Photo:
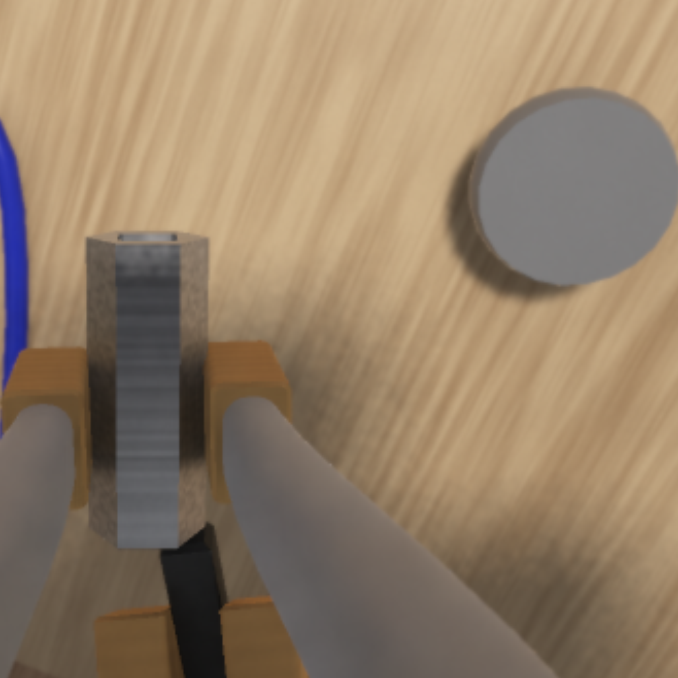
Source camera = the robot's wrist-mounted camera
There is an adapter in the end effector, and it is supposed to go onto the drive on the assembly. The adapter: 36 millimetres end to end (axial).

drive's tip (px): (186, 534)
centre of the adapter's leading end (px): (147, 529)
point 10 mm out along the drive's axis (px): (171, 459)
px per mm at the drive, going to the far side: 3.9
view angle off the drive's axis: 62°
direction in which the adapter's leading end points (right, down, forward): [-0.01, 0.98, 0.21]
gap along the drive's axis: 0.0013 m
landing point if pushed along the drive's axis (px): (149, 538)
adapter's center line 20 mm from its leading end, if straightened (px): (115, 376)
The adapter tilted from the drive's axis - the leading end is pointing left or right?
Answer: left
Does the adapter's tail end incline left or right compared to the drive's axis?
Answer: right
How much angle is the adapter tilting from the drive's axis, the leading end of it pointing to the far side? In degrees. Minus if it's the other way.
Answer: -4
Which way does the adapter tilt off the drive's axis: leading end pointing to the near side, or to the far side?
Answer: near side
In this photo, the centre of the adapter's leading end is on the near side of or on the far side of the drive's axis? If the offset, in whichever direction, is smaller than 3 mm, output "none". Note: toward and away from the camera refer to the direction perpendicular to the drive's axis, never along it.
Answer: none
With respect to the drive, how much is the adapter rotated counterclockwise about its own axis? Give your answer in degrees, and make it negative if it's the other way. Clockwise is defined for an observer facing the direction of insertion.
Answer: 8
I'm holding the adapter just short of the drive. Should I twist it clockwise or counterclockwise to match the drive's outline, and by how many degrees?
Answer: Clockwise, 8 degrees.
